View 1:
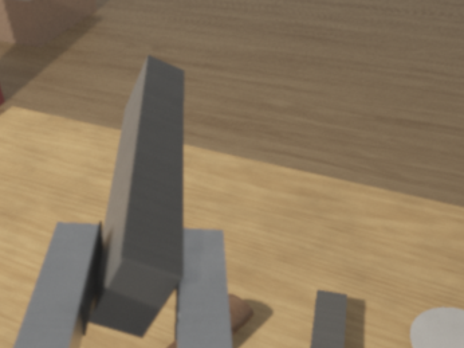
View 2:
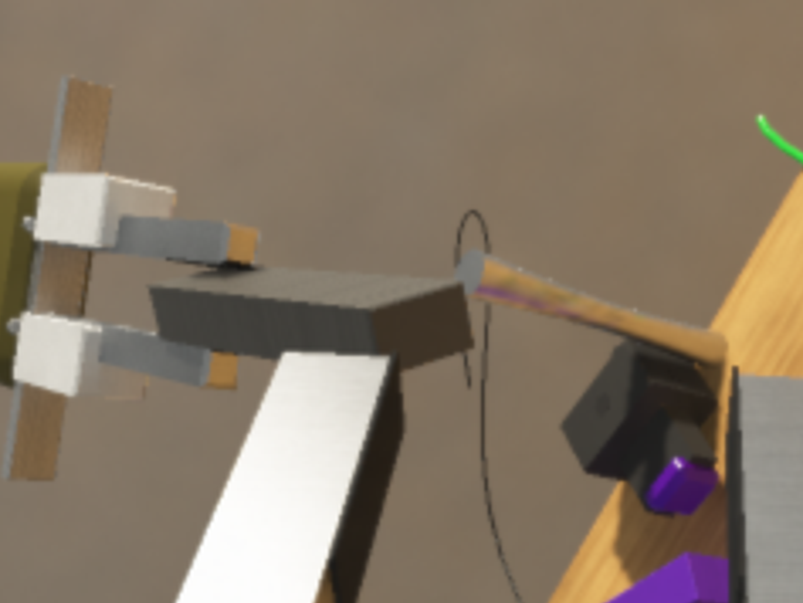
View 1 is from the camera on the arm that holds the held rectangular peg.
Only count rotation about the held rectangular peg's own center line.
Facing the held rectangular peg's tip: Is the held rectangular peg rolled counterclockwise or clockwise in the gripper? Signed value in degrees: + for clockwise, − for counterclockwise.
-22.0
